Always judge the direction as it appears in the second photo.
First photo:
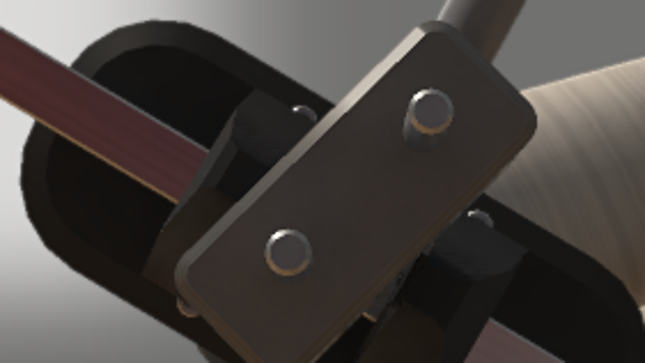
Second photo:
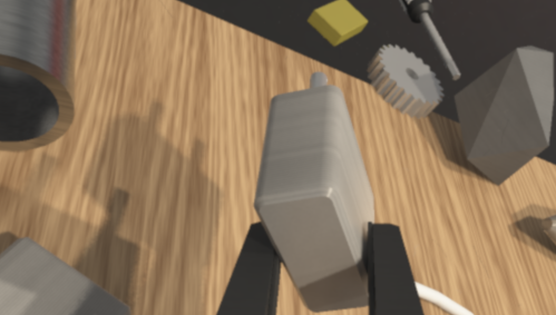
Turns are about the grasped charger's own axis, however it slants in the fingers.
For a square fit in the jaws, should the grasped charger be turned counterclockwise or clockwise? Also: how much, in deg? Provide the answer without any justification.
14.5° clockwise

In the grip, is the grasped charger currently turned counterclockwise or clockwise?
counterclockwise
